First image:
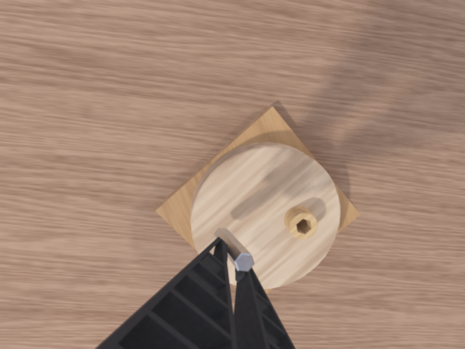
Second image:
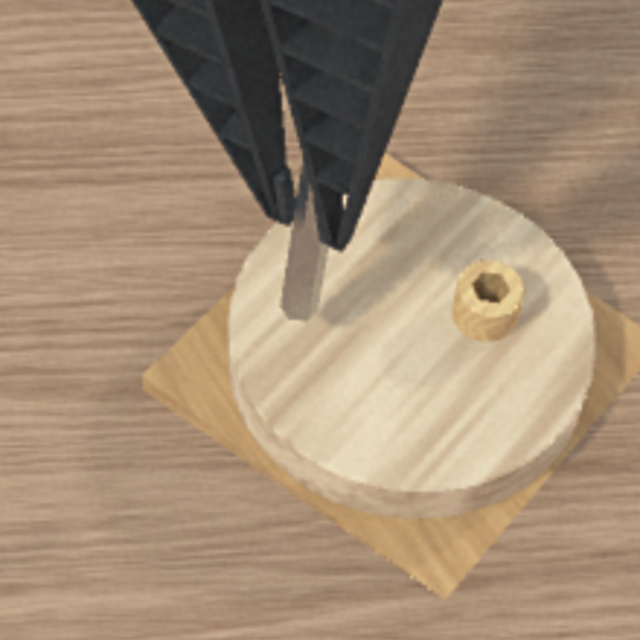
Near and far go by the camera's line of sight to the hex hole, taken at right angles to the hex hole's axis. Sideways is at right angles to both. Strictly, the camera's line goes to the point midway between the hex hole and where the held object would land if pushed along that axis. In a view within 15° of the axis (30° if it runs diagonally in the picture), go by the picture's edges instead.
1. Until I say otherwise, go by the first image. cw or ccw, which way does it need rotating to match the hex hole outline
cw

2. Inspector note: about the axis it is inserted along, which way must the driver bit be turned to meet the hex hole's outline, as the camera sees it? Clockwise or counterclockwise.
clockwise

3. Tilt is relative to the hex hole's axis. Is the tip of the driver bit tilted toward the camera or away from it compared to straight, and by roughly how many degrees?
Away from the camera, 6.1°

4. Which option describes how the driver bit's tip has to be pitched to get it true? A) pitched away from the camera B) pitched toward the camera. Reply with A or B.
B

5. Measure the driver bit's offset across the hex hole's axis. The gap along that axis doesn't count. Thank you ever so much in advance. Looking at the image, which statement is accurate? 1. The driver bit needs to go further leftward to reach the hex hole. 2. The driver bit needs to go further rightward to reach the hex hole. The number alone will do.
2

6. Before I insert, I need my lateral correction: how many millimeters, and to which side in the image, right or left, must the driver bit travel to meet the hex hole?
39.6 mm, right

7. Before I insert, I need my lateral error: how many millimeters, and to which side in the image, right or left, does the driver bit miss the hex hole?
39.6 mm, left

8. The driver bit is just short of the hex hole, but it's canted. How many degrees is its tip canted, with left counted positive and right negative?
+9.4°

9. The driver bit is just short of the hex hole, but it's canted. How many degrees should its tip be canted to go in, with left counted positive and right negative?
-9.4°

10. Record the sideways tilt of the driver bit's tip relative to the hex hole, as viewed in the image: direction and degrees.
Left, 9.4°
